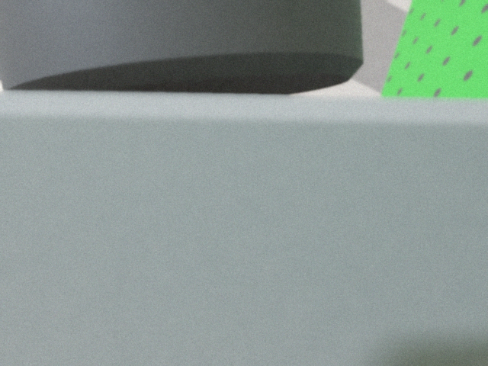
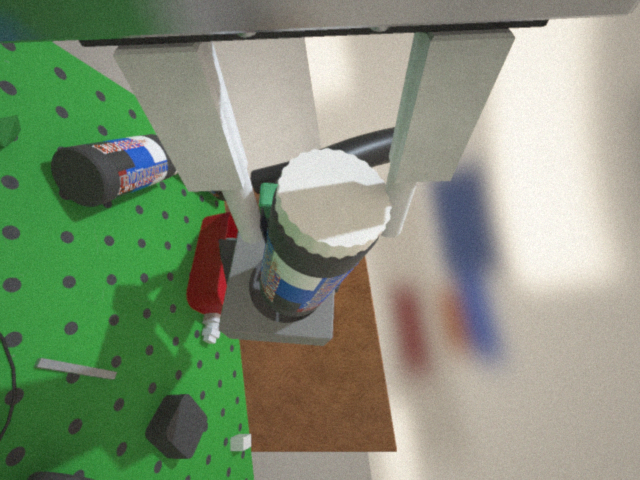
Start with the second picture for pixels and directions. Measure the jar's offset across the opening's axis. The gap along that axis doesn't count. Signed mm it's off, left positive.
-5 mm
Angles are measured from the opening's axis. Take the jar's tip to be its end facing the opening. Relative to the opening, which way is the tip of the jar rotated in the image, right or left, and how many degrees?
Left, 7 degrees
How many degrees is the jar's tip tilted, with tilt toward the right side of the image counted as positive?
-7°
